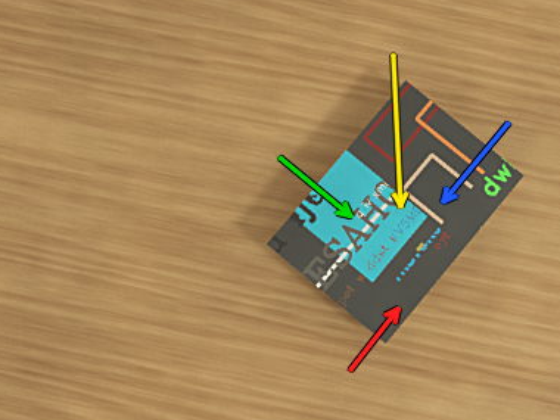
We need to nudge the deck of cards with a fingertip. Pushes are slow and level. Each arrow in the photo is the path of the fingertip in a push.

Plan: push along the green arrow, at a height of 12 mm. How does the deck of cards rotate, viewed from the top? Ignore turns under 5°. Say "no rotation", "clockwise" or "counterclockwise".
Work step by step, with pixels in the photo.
The push goes from (280, 158) to (350, 215).
In the photo, it goes mostly right.
The center of mass is at (396, 212).
The push's line passes below the center of mass.
Pushing right, below the center of mass, turns it counterclockwise.
Answer: counterclockwise
